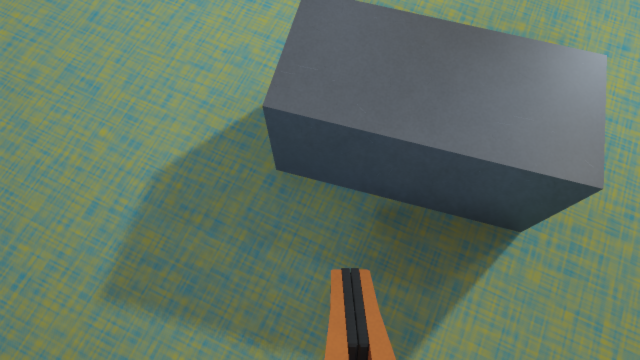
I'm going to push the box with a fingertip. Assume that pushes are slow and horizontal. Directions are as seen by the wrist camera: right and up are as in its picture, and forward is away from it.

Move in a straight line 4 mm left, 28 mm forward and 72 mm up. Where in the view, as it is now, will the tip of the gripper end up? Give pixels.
(331, 53)

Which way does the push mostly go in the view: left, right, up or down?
up

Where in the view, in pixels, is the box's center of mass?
(420, 119)

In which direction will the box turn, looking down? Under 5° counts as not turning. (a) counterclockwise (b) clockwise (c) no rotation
b
